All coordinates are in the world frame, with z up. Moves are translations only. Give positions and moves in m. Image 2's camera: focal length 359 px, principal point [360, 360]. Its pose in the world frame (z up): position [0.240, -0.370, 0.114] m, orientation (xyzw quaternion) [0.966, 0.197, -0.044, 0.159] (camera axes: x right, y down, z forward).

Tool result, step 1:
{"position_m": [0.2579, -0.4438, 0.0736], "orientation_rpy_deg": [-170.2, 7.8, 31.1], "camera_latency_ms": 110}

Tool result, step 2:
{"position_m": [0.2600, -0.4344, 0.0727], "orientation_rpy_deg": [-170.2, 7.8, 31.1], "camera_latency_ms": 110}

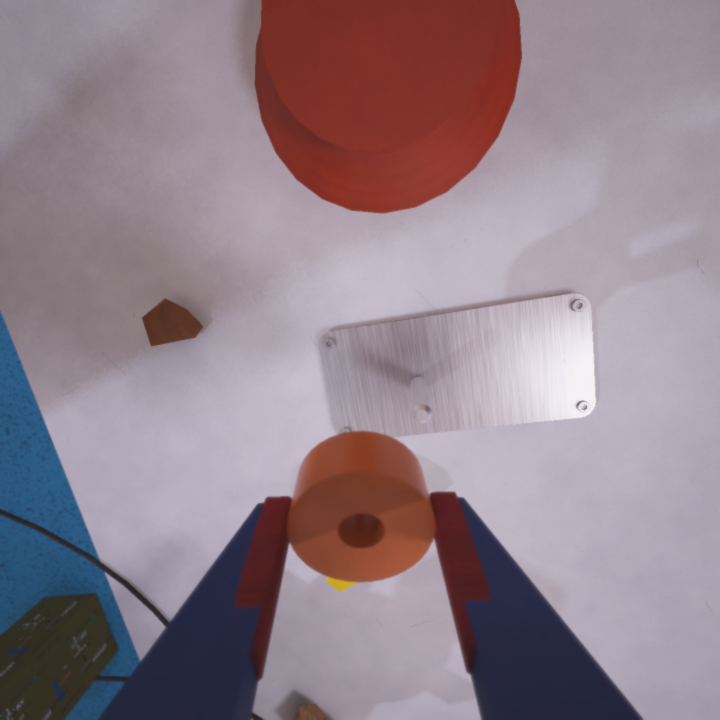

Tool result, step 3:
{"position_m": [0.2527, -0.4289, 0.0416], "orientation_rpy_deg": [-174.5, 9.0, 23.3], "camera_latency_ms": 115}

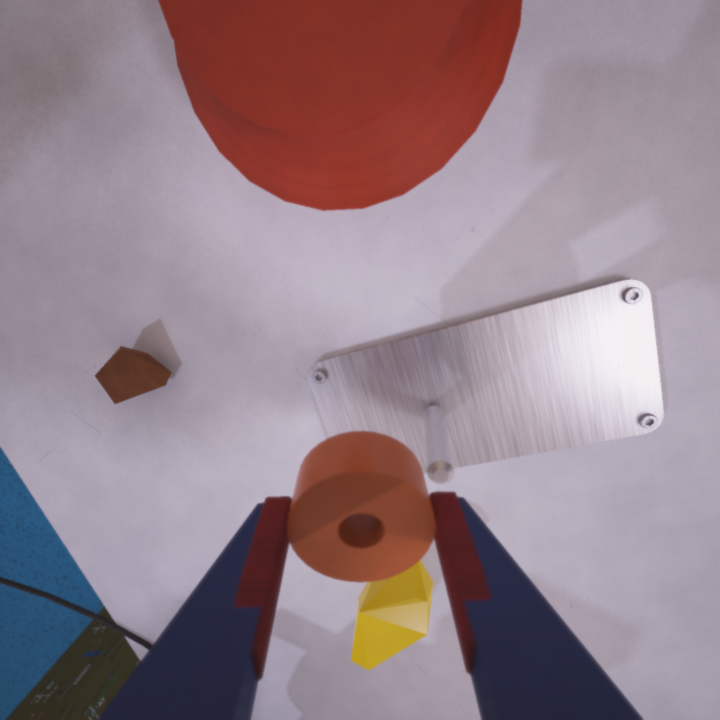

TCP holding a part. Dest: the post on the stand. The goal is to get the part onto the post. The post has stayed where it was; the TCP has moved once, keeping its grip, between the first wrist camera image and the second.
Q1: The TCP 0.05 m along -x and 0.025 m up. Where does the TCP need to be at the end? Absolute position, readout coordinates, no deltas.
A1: [0.2027, -0.4289, 0.0666]
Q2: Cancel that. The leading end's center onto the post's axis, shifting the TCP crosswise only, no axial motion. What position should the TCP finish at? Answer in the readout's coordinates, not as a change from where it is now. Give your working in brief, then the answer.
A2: Now at [0.2527, -0.4289, 0.0416]
Move by [0.0195, 0.0076, 0.0000]
x: 0.2527 + 0.0195 = 0.2722
y: -0.4289 + 0.0076 = -0.4213
z: 0.0416 + 0.0000 = 0.0416
=> [0.2722, -0.4213, 0.0416]
